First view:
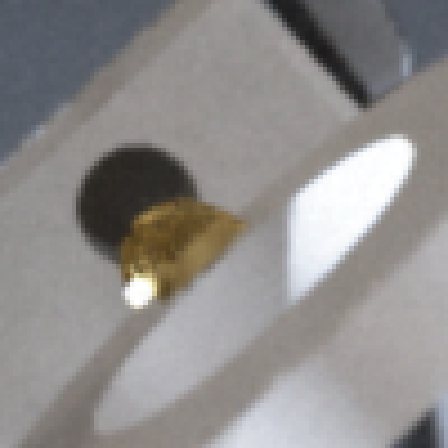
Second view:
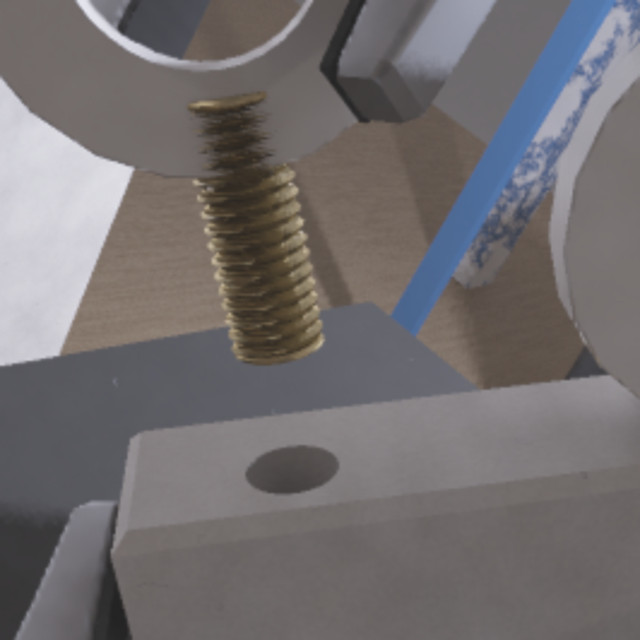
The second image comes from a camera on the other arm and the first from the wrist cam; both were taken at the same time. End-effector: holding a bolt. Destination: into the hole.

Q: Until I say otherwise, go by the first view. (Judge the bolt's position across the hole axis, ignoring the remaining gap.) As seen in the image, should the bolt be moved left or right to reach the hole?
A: Left
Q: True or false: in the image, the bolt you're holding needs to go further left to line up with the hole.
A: True
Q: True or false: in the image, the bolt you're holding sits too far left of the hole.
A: False
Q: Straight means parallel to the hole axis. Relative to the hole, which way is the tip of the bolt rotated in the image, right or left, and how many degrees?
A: Left, 4.7 degrees
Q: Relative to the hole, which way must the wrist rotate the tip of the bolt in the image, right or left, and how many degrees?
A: Right, 4.7 degrees
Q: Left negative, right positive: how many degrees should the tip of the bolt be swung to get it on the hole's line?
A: 4.7°
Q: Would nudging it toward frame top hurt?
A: No
